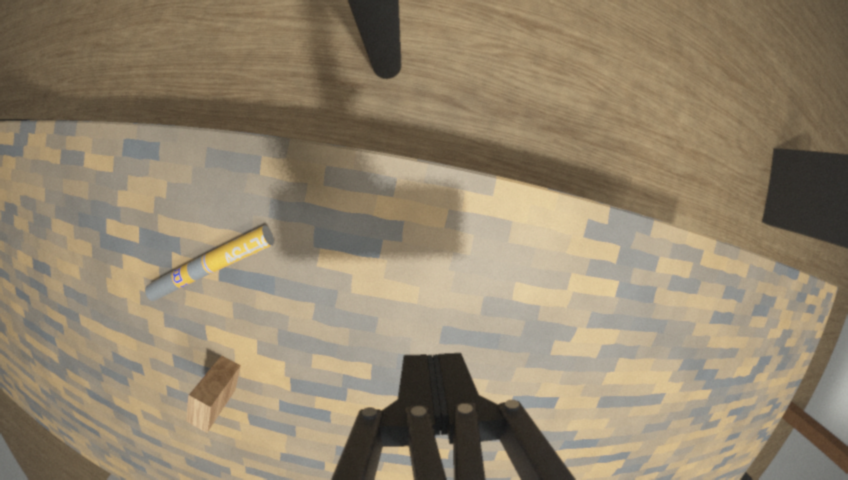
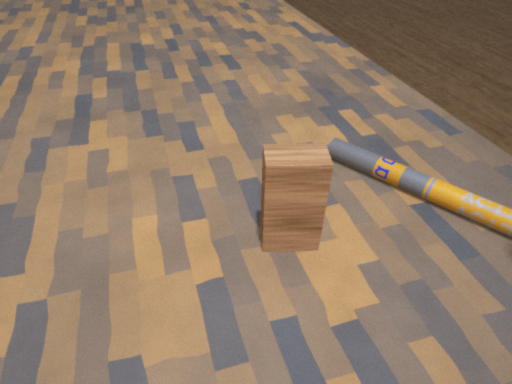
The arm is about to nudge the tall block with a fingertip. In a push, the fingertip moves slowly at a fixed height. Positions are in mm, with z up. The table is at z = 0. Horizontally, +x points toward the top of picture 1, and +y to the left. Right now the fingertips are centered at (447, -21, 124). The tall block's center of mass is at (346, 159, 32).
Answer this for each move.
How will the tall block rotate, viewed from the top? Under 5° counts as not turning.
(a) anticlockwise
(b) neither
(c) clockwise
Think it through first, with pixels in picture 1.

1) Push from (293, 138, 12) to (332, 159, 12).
Center of mass: (214, 392)
Path: (256, 426) to (227, 392)
Looking along the push, its line passes 7 mm left of the center of mass.
Pushing on the left turns it clockwise.
Answer: c
